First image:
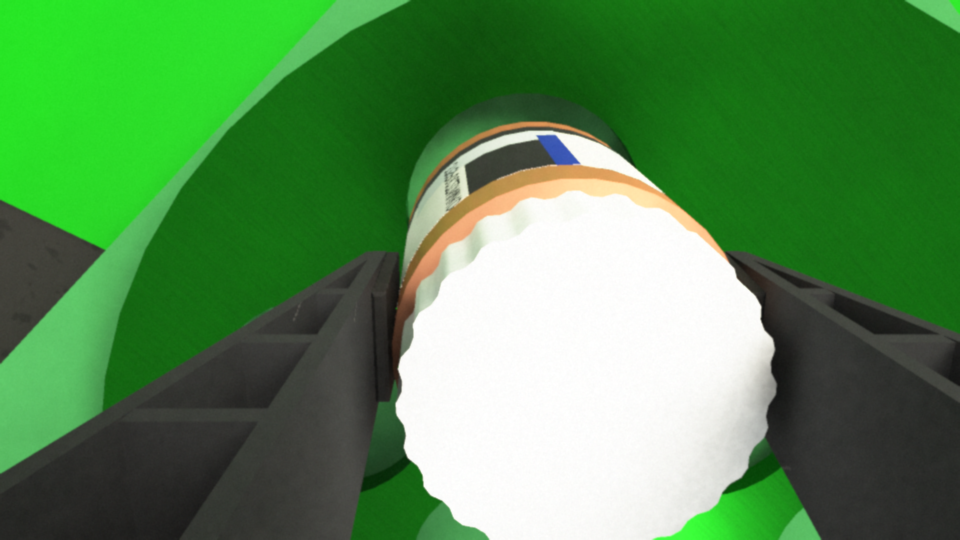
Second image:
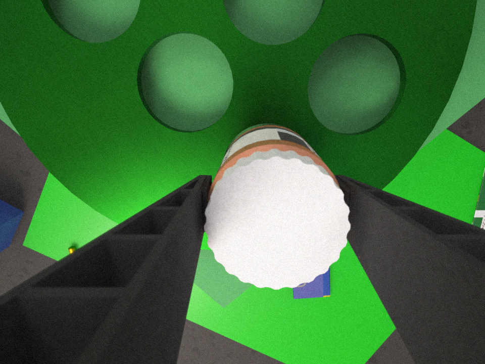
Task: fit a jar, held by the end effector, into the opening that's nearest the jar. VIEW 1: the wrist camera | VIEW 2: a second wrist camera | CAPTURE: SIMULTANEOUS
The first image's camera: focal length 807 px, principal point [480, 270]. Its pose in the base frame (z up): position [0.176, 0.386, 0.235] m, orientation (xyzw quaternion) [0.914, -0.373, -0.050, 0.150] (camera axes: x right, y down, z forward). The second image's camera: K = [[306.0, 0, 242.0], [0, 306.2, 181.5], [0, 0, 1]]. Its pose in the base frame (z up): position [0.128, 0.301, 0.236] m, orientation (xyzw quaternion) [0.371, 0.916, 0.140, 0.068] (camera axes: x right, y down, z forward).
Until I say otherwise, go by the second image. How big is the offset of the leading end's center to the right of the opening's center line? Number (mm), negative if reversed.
1

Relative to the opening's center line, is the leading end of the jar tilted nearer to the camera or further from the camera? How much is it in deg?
1° further

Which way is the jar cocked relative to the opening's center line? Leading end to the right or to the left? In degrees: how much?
1° right

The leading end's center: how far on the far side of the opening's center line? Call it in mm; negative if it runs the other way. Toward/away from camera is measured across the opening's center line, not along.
-2

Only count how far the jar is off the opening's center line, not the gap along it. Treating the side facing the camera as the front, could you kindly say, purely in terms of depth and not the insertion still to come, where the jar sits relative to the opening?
In front of it

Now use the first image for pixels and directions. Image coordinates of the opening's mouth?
[524, 213]

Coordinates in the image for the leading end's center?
[529, 243]

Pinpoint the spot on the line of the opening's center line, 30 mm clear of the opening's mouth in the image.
[536, 252]

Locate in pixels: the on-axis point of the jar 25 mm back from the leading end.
[544, 282]

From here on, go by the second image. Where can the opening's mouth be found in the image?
[267, 168]

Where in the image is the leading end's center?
[268, 171]

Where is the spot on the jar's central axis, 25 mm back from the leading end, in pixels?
[270, 185]

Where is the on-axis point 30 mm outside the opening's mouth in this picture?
[270, 183]

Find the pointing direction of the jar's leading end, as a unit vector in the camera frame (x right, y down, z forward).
[0.05, -0.30, 0.95]

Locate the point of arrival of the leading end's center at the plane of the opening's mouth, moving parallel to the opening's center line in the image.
[267, 164]

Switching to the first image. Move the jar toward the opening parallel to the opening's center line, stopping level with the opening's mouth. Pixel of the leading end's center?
[524, 224]

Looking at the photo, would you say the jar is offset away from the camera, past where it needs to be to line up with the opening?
Yes

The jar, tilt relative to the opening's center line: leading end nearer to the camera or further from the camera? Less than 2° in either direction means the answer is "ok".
ok

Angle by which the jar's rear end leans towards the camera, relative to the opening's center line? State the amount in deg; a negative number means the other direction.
-1
